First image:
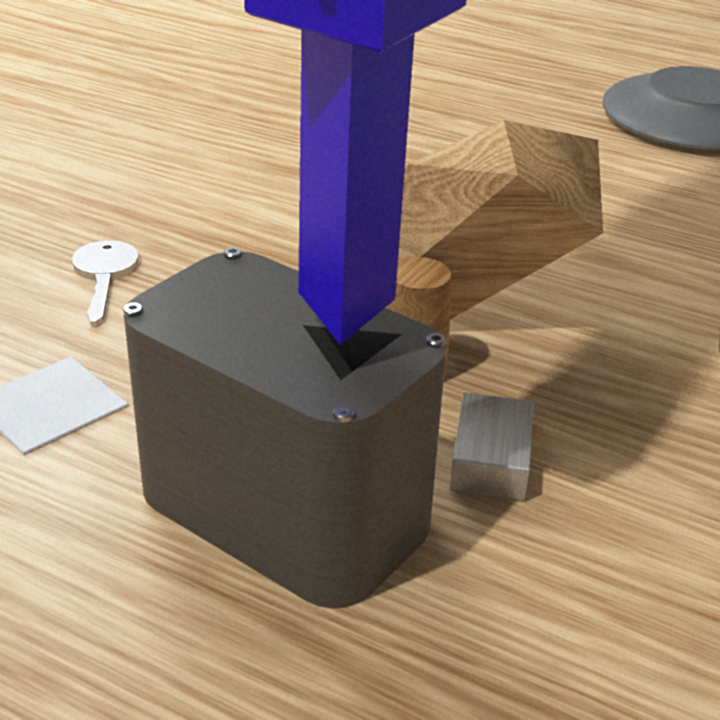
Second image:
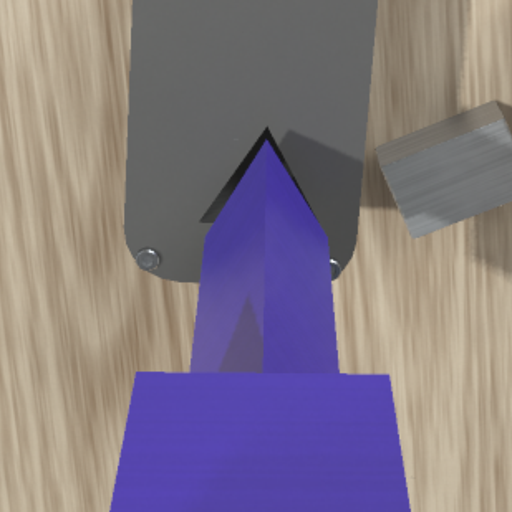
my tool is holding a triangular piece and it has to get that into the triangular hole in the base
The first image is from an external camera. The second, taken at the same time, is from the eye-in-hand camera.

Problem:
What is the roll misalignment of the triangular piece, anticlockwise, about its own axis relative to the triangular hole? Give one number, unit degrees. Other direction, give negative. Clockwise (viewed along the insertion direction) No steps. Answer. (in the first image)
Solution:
3

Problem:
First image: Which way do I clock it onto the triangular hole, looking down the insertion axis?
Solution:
Clockwise

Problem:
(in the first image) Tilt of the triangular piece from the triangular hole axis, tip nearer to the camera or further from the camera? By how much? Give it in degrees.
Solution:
1 degree further

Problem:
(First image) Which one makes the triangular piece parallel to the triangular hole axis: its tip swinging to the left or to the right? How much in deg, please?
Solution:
1 degree right

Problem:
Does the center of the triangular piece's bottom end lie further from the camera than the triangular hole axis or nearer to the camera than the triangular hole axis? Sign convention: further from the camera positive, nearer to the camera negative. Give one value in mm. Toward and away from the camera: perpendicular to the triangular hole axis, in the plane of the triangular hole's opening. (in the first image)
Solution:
1.8
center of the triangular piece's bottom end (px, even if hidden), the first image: x=344, y=315
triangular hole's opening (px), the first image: x=348, y=345
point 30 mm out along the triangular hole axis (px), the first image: x=351, y=245
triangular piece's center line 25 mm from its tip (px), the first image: x=348, y=230
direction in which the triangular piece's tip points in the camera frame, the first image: [-0.04, 0.80, 0.59]
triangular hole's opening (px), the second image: x=262, y=192
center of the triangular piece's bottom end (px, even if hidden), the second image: x=266, y=202
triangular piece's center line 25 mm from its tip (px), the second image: x=265, y=267
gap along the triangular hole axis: 8.2 mm
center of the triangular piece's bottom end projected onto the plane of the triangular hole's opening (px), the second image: x=266, y=184
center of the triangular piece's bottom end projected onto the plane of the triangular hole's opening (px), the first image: x=343, y=341
